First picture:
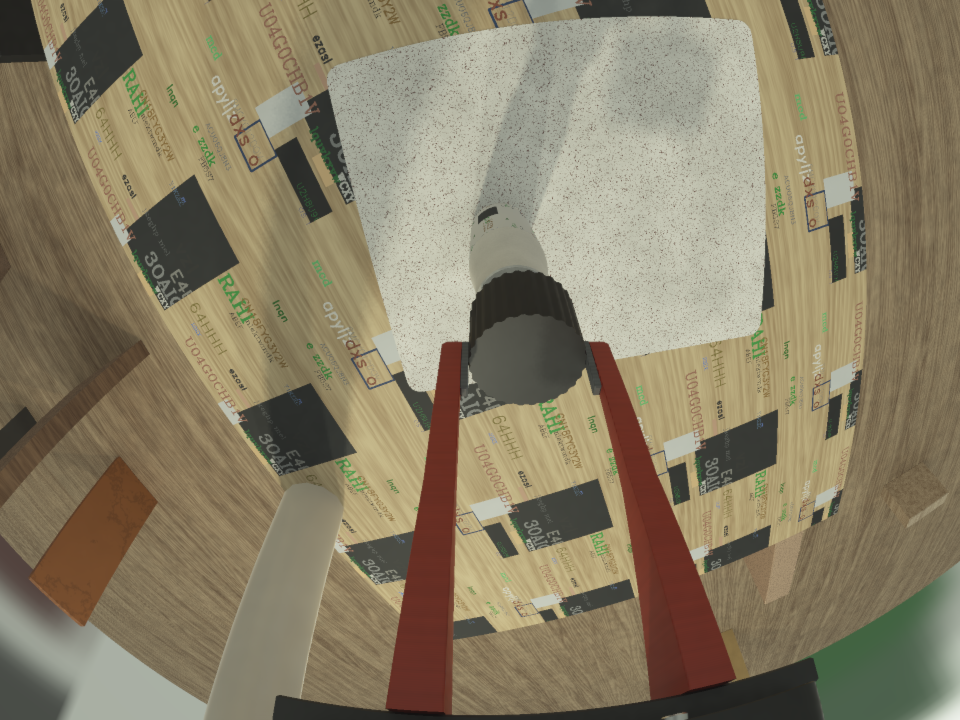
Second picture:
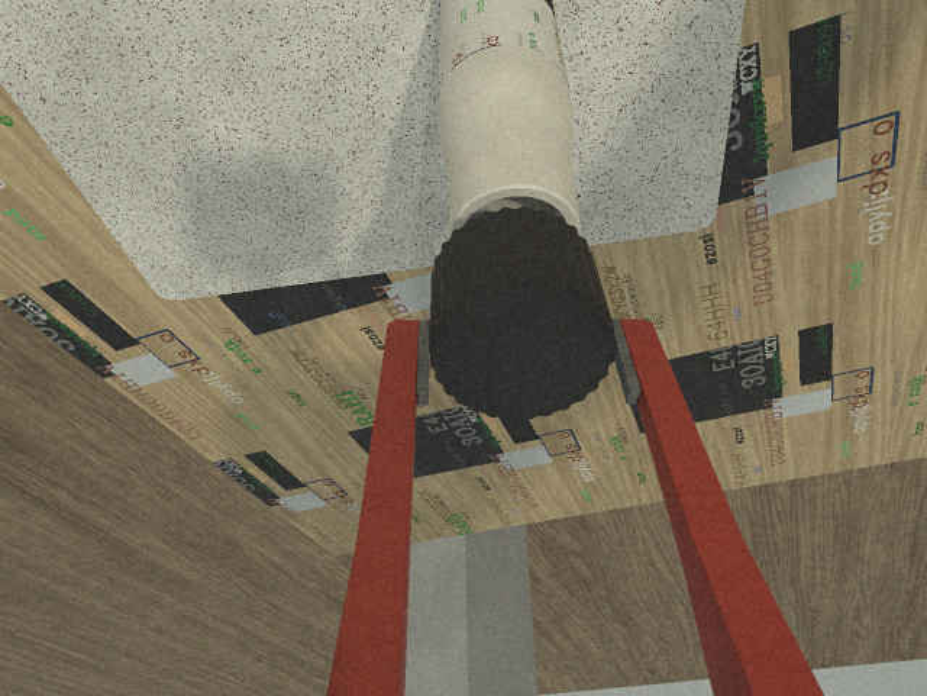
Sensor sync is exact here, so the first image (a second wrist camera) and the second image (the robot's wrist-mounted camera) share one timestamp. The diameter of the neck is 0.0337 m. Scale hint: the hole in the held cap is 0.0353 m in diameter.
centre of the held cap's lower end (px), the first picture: (522, 315)
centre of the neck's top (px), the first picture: (516, 304)
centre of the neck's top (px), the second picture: (514, 239)
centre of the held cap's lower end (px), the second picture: (512, 279)
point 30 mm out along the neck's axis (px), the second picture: (522, 328)
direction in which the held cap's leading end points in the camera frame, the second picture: [0.00, -0.64, 0.77]
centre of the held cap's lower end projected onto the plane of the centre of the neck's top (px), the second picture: (510, 241)
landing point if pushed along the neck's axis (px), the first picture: (519, 302)
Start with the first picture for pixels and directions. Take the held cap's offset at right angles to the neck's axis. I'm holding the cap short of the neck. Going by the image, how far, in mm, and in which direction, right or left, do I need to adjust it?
1 mm, left
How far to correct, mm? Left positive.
1 mm
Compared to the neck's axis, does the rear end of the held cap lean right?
no
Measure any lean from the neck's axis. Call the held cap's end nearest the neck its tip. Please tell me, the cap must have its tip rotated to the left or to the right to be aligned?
To the left.
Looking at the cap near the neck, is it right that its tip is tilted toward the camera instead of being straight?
Yes
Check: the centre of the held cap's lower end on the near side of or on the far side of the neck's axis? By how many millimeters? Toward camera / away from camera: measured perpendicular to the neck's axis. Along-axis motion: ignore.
near side, 1 mm
